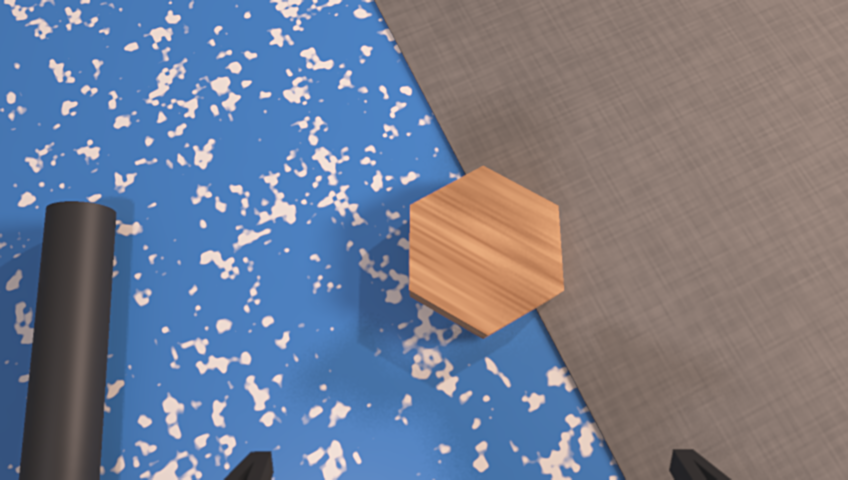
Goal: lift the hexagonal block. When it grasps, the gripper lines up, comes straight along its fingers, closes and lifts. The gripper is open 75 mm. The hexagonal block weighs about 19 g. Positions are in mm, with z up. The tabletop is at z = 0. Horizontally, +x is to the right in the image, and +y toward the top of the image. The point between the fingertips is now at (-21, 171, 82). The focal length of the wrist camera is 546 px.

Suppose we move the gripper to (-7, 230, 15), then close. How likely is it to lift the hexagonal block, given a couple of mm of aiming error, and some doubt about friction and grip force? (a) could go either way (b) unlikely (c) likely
a

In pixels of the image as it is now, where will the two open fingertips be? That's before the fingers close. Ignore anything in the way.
(380, 246) and (603, 246)
